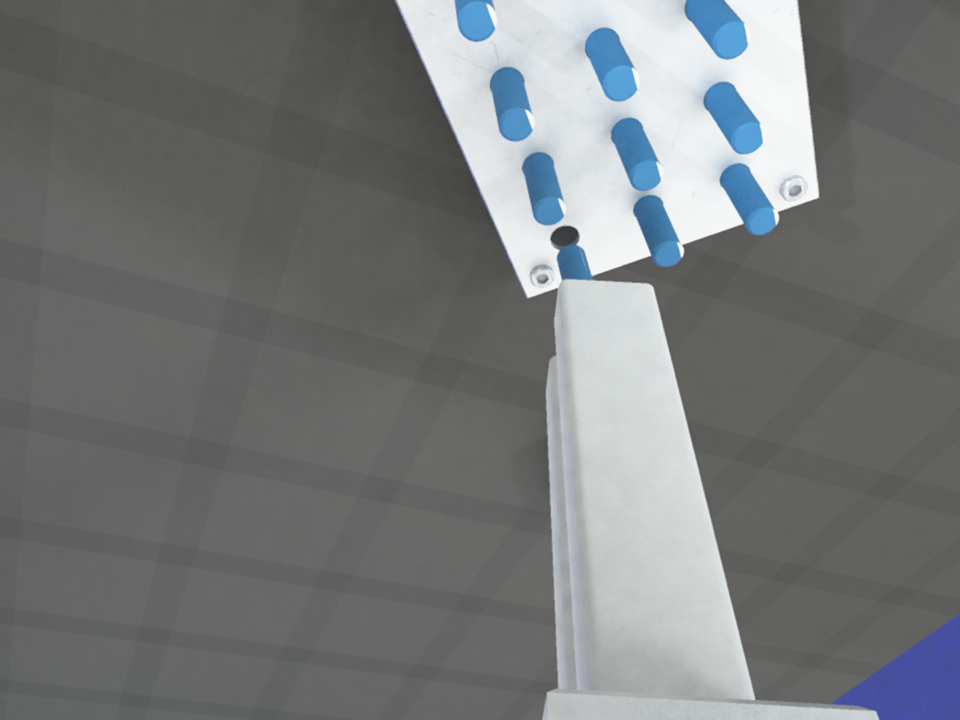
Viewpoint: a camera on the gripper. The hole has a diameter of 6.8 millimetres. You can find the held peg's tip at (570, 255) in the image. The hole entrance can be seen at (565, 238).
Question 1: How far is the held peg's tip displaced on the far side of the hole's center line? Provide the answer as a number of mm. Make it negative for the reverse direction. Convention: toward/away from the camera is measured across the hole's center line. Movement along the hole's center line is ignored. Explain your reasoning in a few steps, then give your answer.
Tip at (570, 255), hole at (565, 238)
Gap along the axis ≈ 6.2 mm
Pushed straight in, it lands at (566, 239)
Its miss has a component of 2.0 px further from the camera
Scale that way ≈ 3.66 px/mm
Offset = 2.0 / 3.66 = 0.5 mm
Final answer: 0.5

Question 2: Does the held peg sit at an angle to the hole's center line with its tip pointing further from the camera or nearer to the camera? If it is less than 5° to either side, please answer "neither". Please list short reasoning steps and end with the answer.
If it were straight, the held peg would be seen about 36° from end-on
It's seen about 36° from end-on
Its tail end leans 36 - 36 = 0°
Final answer: neither
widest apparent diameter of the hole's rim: 30 px
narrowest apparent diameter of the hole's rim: 25 px
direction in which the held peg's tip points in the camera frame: [-0.07, -0.67, 0.74]
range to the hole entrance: 18.5 cm
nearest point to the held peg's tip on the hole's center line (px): (569, 253)
